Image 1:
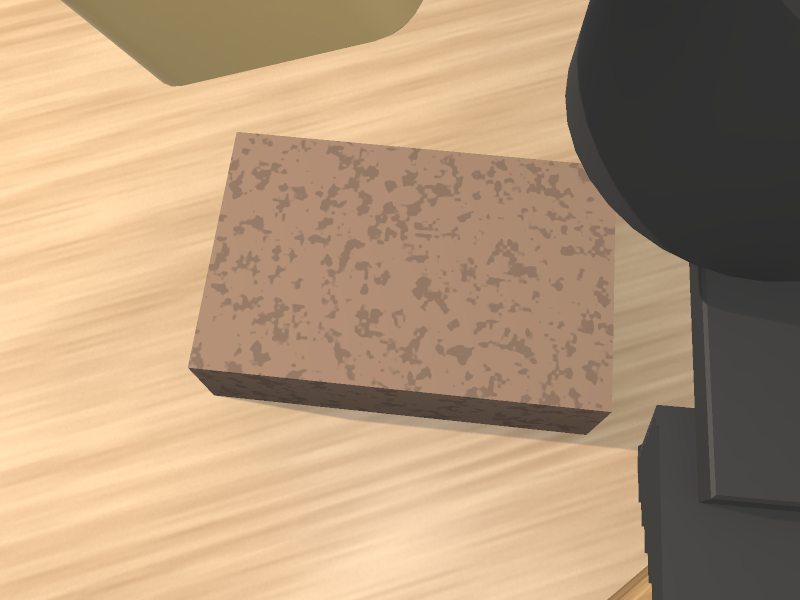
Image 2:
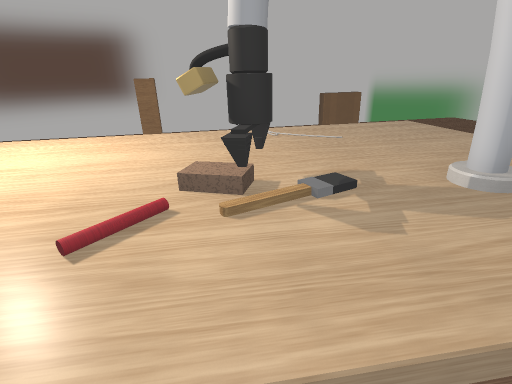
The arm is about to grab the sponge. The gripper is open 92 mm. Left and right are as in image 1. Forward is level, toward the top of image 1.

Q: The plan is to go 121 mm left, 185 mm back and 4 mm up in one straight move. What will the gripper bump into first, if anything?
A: Nothing
